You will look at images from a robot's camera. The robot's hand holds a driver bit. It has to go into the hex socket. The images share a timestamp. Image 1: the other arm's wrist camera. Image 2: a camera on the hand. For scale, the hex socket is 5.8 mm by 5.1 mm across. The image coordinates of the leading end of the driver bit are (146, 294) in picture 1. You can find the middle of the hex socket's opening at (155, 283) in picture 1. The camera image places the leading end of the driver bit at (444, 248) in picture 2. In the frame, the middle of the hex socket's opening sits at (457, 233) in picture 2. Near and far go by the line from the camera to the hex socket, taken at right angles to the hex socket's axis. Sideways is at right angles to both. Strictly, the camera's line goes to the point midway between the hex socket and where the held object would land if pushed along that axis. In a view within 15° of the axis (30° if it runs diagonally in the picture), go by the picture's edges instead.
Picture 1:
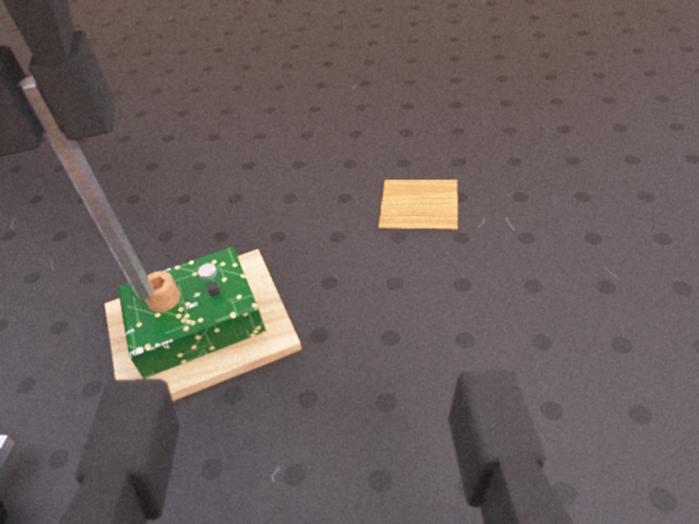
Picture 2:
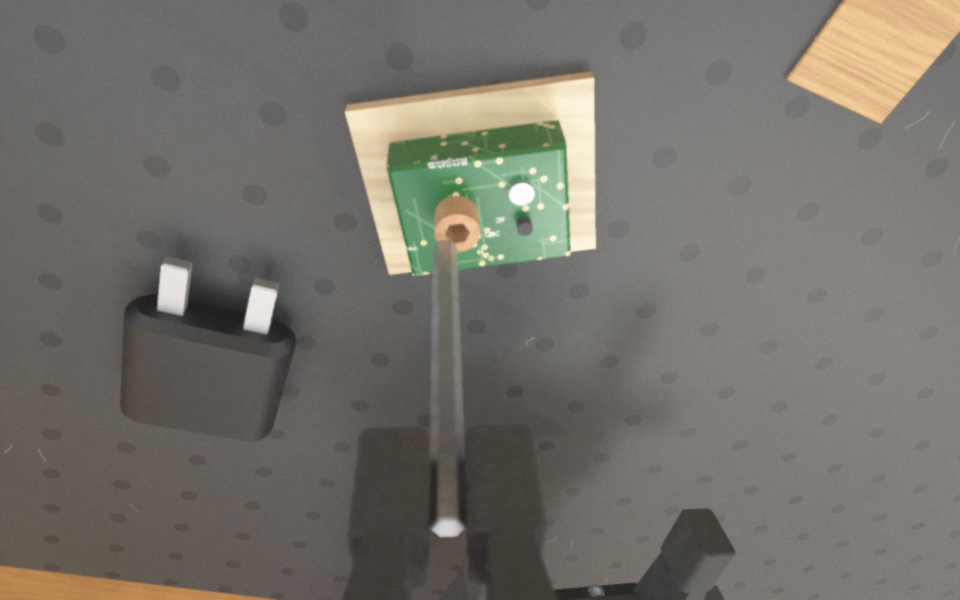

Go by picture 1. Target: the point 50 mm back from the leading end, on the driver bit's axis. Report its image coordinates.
(70, 154)
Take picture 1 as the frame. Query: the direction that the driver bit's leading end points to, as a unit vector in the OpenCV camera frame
[0.10, 0.70, 0.71]
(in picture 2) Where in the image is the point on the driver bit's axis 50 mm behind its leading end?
(446, 425)
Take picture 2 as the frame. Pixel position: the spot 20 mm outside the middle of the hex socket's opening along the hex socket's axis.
(459, 291)
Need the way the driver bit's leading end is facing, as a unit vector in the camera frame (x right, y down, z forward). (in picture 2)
[-0.06, -0.64, 0.77]
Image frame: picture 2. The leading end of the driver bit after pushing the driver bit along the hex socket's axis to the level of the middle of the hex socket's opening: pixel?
(444, 247)
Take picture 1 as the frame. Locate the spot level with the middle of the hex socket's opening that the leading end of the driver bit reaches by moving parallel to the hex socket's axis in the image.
(146, 294)
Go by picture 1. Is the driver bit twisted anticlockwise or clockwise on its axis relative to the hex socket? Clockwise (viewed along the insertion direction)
Clockwise
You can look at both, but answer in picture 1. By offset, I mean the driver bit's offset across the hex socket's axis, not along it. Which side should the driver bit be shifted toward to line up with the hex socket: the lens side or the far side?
the far side
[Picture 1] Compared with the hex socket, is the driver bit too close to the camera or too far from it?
Too close
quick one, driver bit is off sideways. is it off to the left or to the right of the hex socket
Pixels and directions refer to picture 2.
to the left
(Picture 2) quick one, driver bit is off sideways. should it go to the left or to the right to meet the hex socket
to the right
